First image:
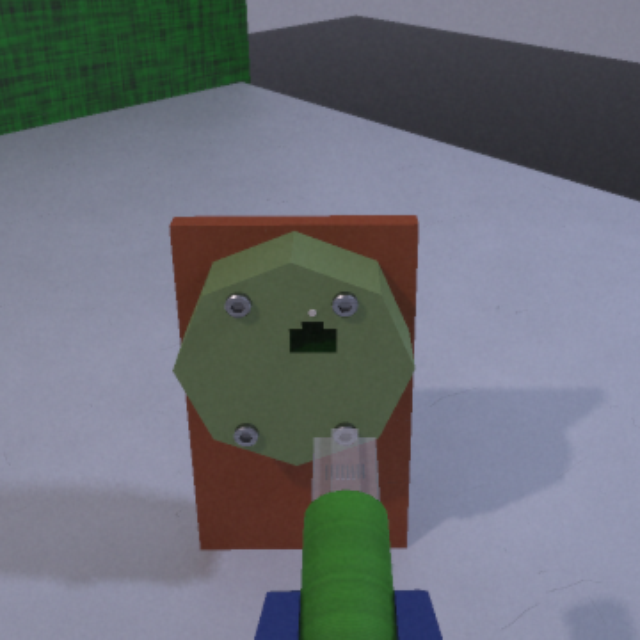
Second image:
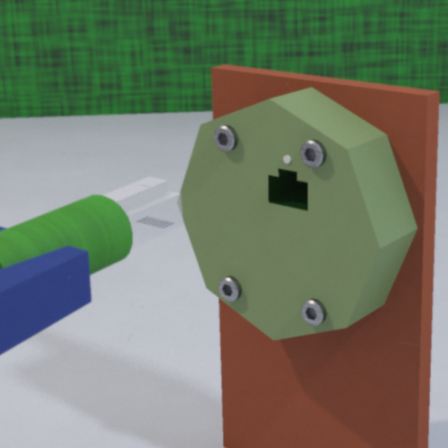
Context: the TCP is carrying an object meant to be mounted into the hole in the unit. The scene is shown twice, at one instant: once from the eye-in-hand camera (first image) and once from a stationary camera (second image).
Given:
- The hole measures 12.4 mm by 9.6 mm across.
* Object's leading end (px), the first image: (344, 449)
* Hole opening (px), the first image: (313, 340)
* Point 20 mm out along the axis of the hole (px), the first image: (310, 389)
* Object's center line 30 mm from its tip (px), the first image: (347, 600)
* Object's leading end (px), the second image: (161, 203)
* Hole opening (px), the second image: (287, 192)
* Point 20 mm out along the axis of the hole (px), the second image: (237, 213)
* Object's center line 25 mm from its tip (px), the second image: (68, 244)
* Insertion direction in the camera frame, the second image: [0.58, -0.24, 0.78]
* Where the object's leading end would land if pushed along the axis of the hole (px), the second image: (312, 149)
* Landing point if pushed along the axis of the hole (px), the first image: (342, 300)
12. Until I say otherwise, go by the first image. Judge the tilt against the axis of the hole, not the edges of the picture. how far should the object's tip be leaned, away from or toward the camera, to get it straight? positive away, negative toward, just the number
+3.1°
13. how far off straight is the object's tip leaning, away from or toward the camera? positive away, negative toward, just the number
-3.1°
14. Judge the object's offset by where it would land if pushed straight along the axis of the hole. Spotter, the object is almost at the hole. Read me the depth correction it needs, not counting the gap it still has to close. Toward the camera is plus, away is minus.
-12.5 mm
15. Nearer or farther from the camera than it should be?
nearer
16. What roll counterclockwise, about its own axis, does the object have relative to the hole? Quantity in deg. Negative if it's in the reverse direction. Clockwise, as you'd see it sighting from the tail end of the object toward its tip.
0.0
